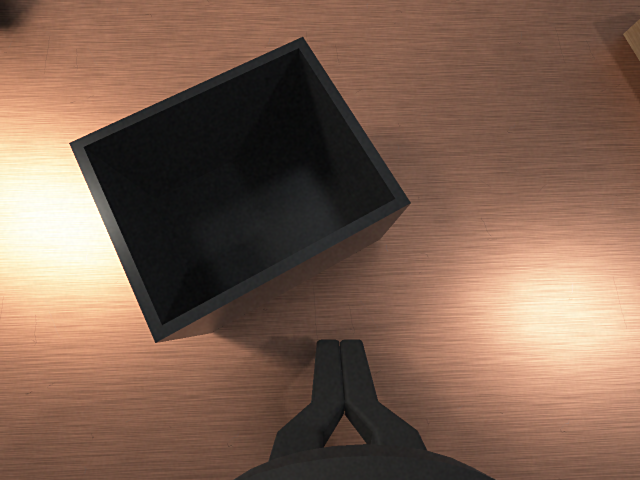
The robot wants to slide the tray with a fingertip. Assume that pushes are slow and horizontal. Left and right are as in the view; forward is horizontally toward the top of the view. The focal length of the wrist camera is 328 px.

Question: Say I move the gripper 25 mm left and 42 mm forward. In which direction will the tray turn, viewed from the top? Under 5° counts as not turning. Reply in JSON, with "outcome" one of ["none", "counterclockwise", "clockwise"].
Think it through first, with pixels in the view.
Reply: The push goes from [339, 347] to [283, 251].
In the view, it goes mostly up.
The center of mass is at [254, 203].
The push's line passes through the center of mass.
Pushing up, through the center of mass, slides it with almost no turn.
Answer: {"outcome": "none"}
